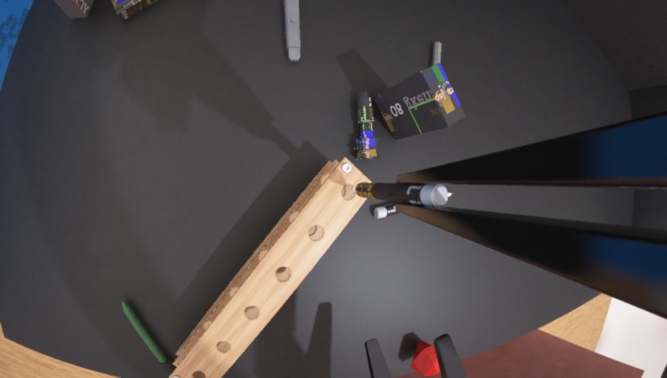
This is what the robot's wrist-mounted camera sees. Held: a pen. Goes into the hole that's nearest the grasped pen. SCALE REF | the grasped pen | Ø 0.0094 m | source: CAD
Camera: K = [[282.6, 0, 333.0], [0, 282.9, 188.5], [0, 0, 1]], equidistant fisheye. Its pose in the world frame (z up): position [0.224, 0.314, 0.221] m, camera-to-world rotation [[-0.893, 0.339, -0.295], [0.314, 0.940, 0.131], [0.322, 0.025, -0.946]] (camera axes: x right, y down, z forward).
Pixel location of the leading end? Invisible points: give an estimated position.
x=351, y=189

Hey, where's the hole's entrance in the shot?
x=348, y=192

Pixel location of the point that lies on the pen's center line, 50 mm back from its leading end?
x=389, y=191

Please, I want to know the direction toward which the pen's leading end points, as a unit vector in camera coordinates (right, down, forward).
[-0.34, -0.03, 0.94]

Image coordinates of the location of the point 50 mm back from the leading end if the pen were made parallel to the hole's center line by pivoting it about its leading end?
x=387, y=191

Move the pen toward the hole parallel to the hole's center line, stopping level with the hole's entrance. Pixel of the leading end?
x=349, y=188

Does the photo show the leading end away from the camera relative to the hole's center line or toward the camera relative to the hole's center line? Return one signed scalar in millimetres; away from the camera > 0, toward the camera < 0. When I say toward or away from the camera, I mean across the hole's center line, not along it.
+0.8

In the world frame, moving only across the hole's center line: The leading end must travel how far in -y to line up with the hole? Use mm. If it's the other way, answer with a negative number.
-1.7

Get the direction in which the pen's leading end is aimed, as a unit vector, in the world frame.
[0.01, -0.01, -1.00]

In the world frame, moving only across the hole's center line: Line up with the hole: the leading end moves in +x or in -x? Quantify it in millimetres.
+x, 1.6 mm

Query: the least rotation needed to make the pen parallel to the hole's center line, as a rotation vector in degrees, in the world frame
[1, 1, 0]

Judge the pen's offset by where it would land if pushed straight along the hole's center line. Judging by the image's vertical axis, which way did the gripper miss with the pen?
Up

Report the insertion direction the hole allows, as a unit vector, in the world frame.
[0.00, 0.00, -1.00]
